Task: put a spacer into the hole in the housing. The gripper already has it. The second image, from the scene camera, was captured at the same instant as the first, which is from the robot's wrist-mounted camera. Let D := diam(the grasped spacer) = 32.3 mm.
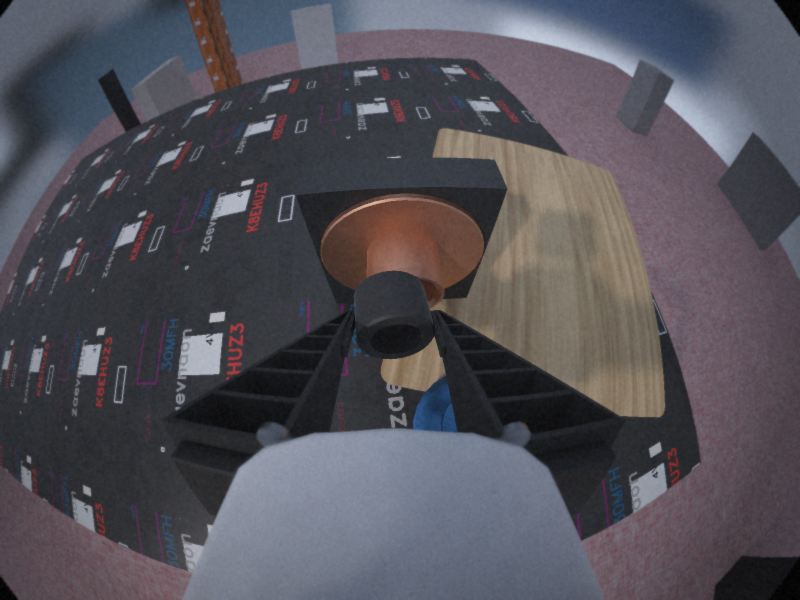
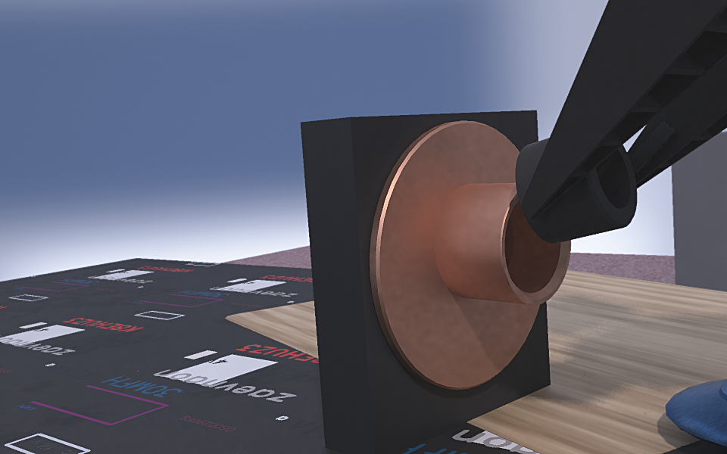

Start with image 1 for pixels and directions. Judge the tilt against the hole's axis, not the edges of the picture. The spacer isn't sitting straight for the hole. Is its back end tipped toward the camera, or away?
Toward
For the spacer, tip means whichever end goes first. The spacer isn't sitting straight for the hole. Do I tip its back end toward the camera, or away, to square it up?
Away
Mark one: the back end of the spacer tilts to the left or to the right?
right
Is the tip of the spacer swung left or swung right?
It's swung left.
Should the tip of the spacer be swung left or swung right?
It should be swung right.
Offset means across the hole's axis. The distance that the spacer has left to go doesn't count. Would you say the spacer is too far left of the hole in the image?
Yes
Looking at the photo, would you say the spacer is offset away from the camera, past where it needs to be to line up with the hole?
No
